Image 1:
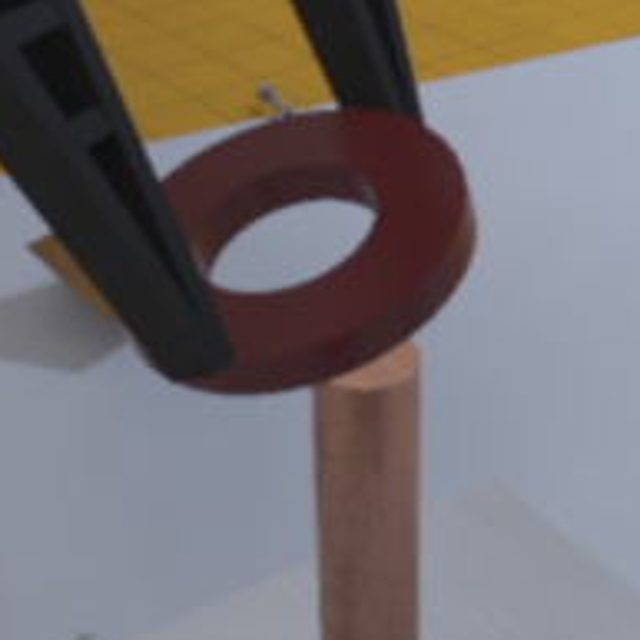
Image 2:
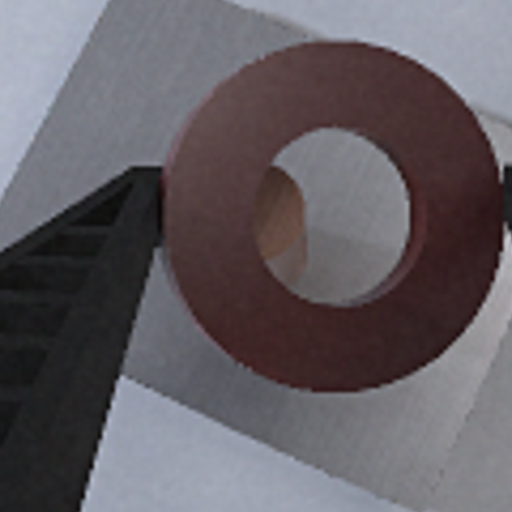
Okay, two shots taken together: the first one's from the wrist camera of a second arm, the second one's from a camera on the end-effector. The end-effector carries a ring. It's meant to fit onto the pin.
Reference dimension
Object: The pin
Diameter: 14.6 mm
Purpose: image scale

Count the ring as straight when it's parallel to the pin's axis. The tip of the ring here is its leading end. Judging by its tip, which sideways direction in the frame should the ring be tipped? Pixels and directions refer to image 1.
Left

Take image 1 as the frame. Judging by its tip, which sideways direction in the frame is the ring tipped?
Right

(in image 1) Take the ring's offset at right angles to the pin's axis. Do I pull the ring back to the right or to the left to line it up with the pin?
right

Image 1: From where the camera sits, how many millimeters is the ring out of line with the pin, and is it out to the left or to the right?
8.0 mm, to the left

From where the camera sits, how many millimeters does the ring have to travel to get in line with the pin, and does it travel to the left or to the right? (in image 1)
8.0 mm, to the right

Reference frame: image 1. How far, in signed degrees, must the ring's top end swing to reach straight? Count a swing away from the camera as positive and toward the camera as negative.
+11°

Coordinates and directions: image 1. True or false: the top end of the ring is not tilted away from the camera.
True

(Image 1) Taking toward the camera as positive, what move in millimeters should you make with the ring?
-7.0 mm

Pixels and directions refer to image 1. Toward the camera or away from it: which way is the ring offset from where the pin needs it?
Toward
